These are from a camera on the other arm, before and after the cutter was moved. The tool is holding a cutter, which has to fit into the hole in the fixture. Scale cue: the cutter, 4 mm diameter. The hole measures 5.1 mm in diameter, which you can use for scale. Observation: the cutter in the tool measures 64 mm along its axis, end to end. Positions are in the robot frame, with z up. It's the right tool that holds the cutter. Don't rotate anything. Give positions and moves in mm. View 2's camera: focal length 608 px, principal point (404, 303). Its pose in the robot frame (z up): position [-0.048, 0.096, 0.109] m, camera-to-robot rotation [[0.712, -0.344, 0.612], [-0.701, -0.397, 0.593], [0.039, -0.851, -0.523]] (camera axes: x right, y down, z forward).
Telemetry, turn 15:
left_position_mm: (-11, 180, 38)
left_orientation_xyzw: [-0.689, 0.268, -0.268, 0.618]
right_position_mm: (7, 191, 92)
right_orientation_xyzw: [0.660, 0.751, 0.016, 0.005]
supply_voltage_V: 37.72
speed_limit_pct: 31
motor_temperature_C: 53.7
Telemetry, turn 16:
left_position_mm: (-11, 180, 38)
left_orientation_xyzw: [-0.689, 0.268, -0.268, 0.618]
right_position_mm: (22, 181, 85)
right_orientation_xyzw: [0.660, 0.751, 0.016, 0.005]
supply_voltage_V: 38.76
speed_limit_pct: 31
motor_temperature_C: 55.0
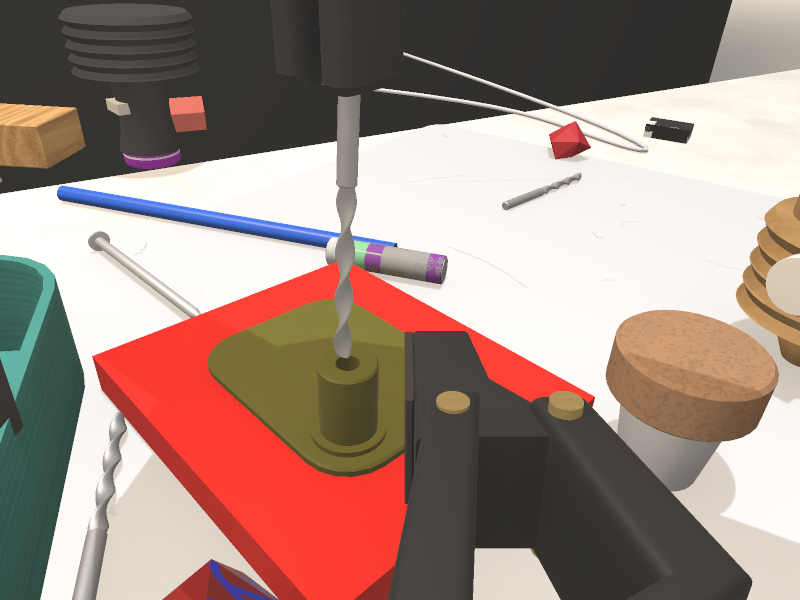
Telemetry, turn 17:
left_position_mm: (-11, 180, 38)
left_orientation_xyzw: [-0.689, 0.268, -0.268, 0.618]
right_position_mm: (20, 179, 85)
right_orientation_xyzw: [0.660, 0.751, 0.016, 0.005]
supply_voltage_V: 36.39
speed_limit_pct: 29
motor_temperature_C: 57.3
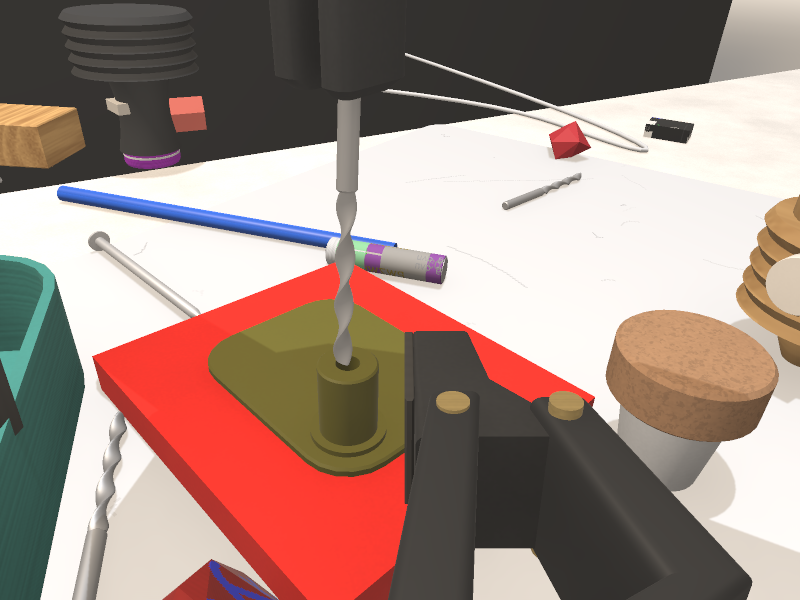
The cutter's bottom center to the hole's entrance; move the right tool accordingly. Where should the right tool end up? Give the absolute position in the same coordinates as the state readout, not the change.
(21, 178, 85)

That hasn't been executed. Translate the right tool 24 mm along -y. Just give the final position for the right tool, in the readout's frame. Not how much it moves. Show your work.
Now at (20, 179, 85)
Move by (0, -24, 0)
x: 20 + 0 = 20
y: 179 - 24 = 155
z: 85 + 0 = 85
=> (20, 155, 85)
